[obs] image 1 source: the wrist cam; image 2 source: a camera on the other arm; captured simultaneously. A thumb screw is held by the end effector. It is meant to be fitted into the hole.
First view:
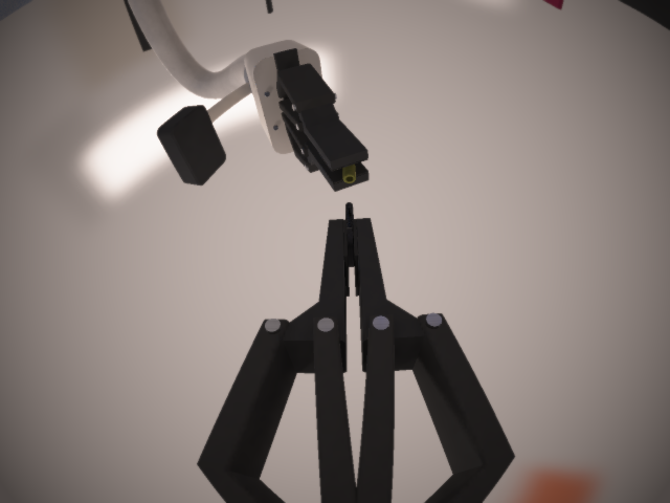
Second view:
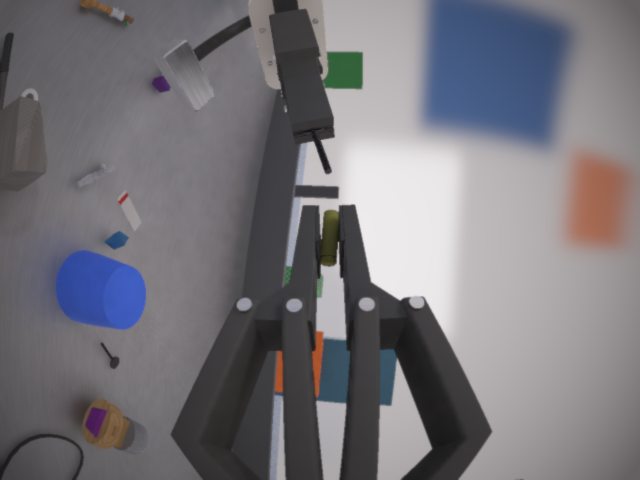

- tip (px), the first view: (349, 205)
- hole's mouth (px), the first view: (349, 179)
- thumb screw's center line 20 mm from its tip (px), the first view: (350, 226)
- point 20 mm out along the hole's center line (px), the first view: (351, 205)
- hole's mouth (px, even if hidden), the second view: (331, 212)
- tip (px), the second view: (328, 172)
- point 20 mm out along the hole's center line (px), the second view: (334, 177)
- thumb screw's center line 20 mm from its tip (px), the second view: (318, 143)
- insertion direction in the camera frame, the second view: [-0.08, 0.92, -0.39]
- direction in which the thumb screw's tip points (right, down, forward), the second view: [0.25, 0.88, -0.40]
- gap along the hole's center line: 22.3 mm
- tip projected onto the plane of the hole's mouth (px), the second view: (325, 211)
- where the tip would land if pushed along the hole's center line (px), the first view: (347, 175)

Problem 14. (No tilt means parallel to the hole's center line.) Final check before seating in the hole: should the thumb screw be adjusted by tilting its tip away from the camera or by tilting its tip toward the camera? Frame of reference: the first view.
It should be adjusted by tilting its tip 19.5° toward the camera.

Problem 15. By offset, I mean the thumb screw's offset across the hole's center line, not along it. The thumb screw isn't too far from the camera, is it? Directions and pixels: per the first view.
No, it isn't.
